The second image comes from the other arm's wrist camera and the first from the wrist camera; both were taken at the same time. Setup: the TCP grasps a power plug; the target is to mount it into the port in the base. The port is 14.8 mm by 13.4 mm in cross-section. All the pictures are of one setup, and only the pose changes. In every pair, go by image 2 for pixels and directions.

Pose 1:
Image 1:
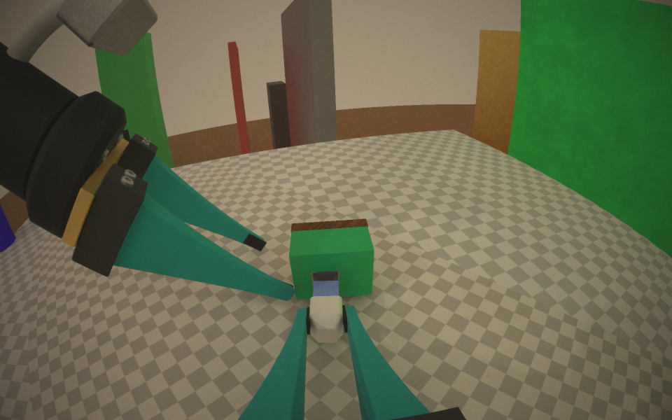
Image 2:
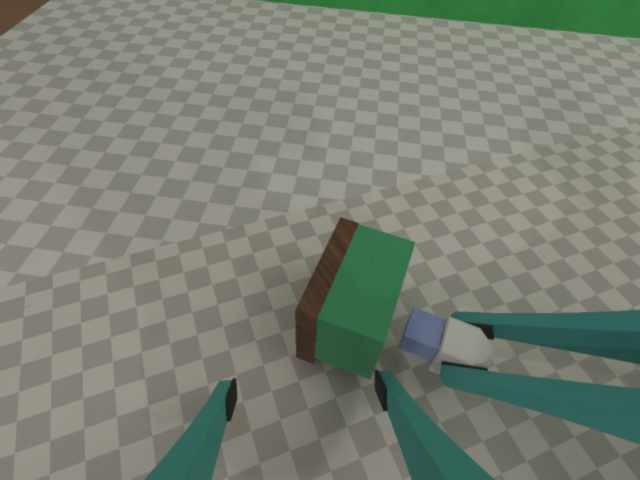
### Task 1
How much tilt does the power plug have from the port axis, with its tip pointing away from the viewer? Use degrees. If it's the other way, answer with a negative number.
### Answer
1
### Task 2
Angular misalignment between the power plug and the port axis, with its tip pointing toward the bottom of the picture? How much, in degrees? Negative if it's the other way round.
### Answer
-2
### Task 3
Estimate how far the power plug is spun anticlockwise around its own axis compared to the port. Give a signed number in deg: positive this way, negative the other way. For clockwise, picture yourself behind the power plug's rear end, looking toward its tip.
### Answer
-1
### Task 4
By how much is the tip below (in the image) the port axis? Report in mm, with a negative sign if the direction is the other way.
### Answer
0.0

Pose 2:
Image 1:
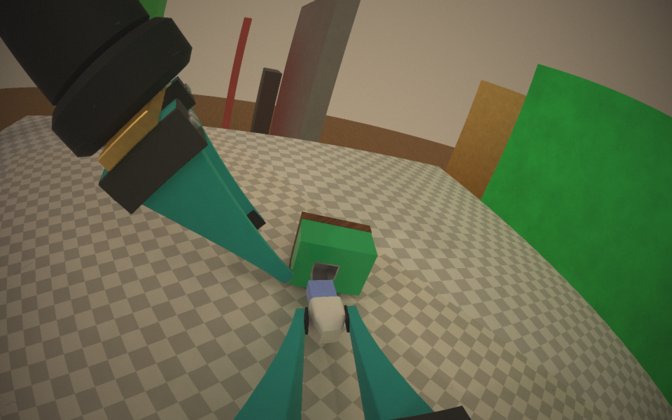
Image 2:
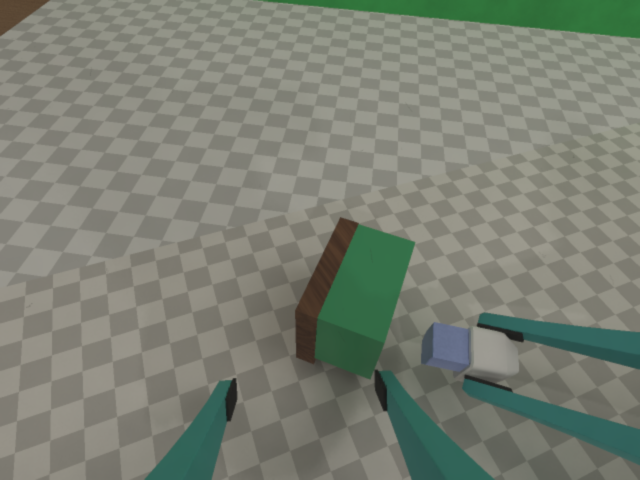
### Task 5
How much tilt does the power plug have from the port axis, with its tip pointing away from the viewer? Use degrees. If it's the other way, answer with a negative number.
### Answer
-8
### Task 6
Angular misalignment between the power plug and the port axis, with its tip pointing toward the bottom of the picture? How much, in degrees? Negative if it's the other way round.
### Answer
8
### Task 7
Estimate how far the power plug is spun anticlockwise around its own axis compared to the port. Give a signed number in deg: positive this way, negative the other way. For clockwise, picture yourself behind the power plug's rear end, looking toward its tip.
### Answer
4
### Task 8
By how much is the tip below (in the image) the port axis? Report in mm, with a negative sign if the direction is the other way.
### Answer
2.6
